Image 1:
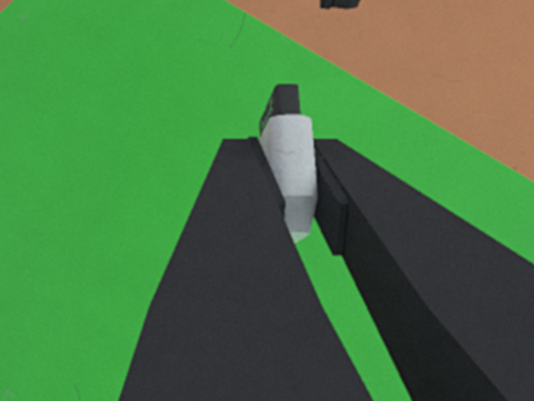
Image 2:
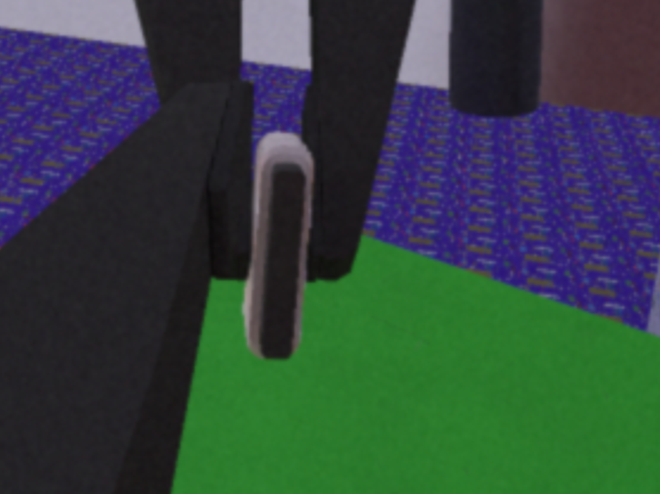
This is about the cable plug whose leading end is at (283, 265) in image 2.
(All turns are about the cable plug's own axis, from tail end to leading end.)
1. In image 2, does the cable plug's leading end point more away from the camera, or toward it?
Toward
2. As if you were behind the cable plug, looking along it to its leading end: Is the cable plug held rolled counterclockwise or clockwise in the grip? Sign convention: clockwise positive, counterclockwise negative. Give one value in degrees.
-2
